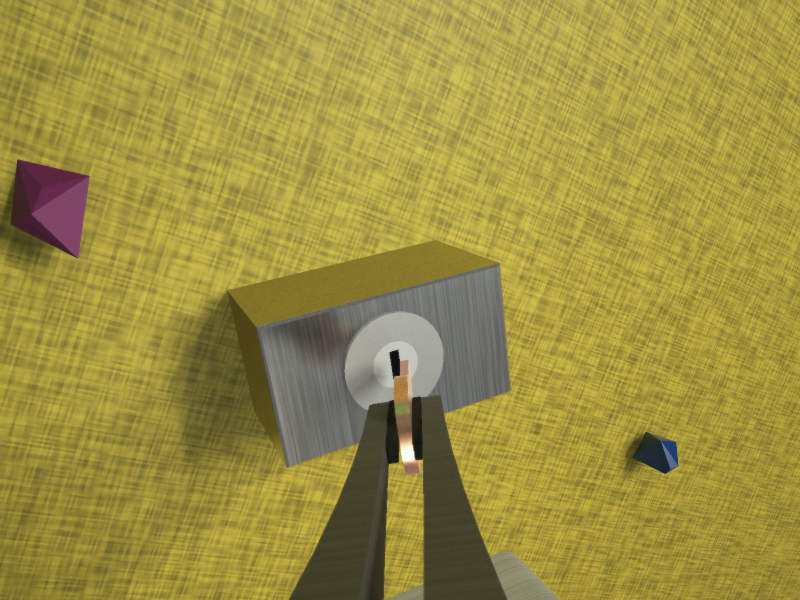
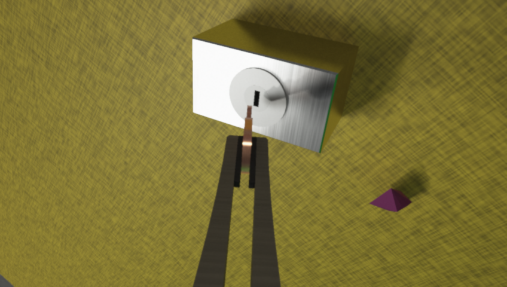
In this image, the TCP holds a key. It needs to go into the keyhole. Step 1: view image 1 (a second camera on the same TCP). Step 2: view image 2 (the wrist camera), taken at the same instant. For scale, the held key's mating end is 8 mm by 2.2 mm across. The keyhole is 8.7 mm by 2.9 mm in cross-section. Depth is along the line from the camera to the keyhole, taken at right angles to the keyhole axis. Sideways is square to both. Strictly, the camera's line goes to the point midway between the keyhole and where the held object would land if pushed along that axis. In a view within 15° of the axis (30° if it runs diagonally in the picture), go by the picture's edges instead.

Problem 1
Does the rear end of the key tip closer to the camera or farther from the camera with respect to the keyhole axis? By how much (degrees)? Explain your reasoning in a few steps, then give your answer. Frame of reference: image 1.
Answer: Tip at (406, 369)
30 mm back along its center line: (407, 420)
If it were straight, that would be at (458, 410)
The difference has a component of 27.6 px closer to the camera
At about 3.46 px/mm, that's 27.6 / 3.46 = 8.0 mm
Its rear end leans asin(8.0 / 30) = 15° that way, so its tip points farther from the camera
Final answer: Closer, 15 degrees
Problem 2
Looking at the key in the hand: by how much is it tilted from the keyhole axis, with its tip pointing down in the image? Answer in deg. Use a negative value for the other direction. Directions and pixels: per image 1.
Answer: -18
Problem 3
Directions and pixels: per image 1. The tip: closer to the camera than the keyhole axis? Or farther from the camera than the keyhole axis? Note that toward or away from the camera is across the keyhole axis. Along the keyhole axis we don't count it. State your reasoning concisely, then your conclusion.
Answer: Image 1: tip at (406, 369), keyhole at (395, 364)
Image 2: tip at (249, 107), keyhole at (256, 98)
Let g be the gap along the axis, d the offset away from image 1's camera, and s the offset downward in image 1
s ≈ -0.8 mm
In image 1 it looks 3.2 mm out along the axis: 0.51 g + 0.86 d = 3.2
In image 2 it looks 5.4 mm out along the axis: 0.57 g - 0.21 d - 0.8 s = 5.4
Solving: g = 8.0 mm, d = -1.0 mm
Final answer: Closer
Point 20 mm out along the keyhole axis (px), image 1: (426, 388)
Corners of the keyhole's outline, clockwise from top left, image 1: (389, 352), (398, 349), (402, 376), (393, 379)
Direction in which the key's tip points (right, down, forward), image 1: [0.00, -0.30, 0.95]
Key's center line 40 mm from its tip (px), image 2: (246, 157)
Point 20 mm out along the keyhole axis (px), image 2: (238, 115)
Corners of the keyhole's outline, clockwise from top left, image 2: (254, 90), (260, 91), (258, 107), (253, 105)
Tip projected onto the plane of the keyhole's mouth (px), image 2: (256, 101)
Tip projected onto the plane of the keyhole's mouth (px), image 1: (394, 360)
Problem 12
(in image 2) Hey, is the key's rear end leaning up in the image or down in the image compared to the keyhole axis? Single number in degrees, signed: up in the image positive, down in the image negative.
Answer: -20
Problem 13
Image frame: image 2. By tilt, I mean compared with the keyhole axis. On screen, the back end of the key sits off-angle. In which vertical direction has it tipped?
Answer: Down
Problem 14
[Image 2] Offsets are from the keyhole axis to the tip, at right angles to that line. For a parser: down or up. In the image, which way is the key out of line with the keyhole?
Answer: down
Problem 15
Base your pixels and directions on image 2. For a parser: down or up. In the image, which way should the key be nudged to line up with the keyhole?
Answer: up
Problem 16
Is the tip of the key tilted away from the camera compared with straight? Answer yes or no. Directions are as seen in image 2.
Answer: yes
